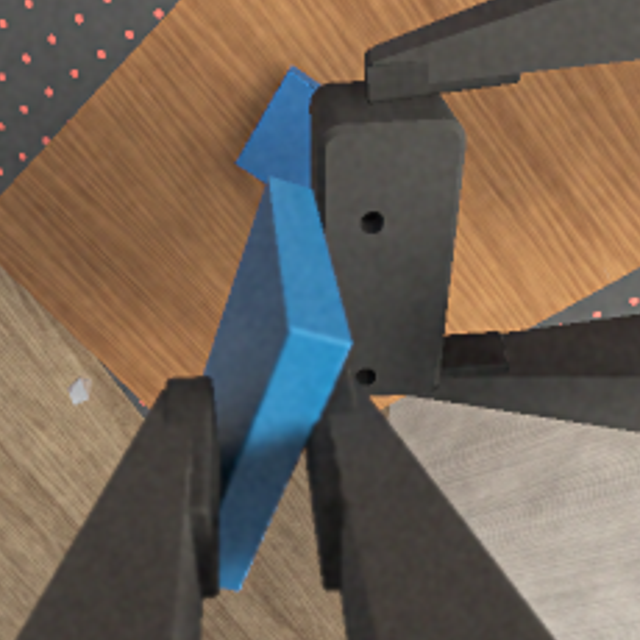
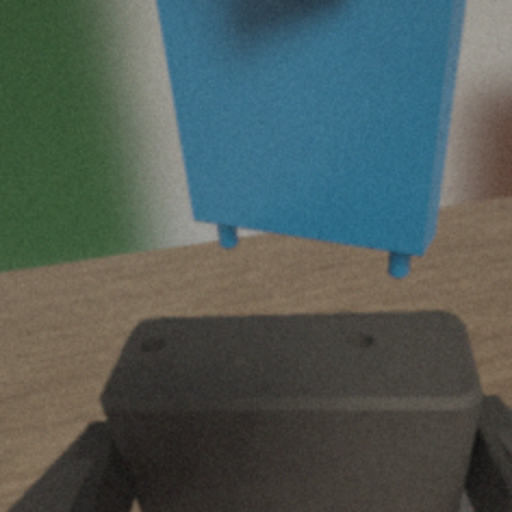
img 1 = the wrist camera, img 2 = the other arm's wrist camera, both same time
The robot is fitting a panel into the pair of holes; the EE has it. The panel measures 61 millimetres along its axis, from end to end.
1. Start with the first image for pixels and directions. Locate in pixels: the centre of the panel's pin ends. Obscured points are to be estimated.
x=249, y=280

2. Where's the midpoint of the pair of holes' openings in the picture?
x=368, y=305

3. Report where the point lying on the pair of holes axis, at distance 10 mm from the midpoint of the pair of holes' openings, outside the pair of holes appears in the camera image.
x=374, y=329

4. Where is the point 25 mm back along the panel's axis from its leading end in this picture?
x=253, y=343

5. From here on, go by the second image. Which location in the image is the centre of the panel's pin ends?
x=309, y=259

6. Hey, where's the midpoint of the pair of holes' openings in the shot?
x=254, y=342

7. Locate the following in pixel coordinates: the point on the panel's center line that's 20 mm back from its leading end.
x=306, y=155

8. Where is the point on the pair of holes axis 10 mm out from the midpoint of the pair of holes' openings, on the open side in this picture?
x=248, y=291

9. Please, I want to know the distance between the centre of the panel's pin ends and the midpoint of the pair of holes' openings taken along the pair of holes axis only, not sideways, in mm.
3.2 mm

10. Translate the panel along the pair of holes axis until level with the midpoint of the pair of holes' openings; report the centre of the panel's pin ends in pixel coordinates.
x=309, y=273

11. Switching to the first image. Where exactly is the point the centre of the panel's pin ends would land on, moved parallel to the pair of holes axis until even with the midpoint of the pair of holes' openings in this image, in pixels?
x=249, y=273

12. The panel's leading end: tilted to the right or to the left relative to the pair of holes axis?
Left

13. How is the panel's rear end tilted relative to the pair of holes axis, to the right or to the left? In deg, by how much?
Right, 2°

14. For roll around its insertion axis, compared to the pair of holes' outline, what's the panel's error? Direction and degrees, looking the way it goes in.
Clockwise 21°

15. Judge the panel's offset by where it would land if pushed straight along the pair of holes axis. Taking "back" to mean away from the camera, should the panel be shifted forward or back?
back

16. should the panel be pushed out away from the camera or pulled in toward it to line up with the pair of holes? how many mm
pushed out away from the camera, 10.7 mm

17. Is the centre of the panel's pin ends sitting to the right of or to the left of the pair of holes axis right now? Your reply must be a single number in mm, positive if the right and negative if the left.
-24.1

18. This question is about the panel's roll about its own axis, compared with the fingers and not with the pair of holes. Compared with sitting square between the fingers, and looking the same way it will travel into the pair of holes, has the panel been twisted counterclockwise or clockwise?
clockwise

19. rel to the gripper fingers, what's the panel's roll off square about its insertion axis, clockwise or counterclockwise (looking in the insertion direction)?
clockwise

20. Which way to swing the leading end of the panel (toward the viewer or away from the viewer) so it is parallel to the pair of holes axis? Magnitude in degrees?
Toward, 1°

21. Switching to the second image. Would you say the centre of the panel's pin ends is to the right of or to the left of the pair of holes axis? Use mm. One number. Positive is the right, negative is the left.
11.6

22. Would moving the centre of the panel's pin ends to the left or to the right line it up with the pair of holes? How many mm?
Left, 11.6 mm
